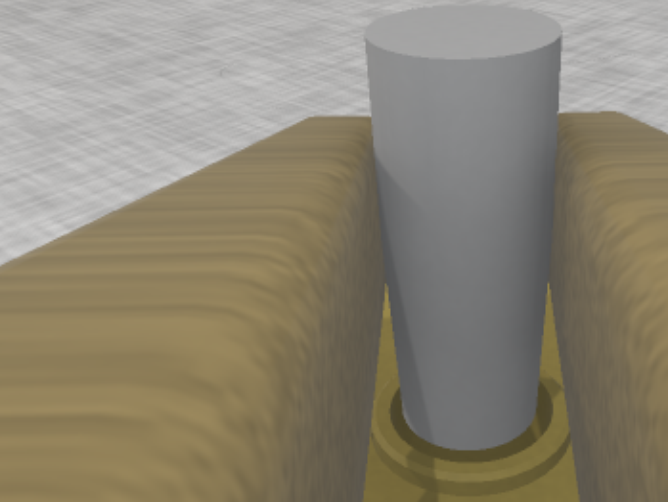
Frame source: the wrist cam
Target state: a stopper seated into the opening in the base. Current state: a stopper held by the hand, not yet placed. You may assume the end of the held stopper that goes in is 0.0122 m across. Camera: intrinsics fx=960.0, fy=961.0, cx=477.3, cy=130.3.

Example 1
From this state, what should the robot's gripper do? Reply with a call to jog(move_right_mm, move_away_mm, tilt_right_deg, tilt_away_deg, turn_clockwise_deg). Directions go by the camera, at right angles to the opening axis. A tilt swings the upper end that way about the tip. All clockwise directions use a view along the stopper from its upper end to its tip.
jog(0.1, 0.0, 0, 0, 0)
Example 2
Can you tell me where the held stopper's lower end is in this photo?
(469, 405)
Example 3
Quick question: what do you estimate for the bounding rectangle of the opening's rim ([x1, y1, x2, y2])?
[390, 358, 553, 462]
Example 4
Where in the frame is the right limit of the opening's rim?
(552, 404)
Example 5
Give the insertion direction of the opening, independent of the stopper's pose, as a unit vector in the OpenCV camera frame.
[0.01, 0.93, 0.37]
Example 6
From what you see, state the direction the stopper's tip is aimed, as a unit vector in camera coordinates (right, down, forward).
[0.01, 0.93, 0.37]
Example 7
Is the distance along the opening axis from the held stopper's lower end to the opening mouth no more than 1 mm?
yes
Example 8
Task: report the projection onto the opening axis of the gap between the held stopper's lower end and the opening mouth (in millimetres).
0 mm
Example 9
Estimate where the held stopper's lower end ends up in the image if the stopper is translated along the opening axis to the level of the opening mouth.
(469, 406)
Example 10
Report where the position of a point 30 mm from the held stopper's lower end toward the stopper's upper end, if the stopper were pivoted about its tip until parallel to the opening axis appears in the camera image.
(463, 29)
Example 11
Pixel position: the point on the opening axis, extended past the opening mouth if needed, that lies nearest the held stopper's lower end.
(471, 404)
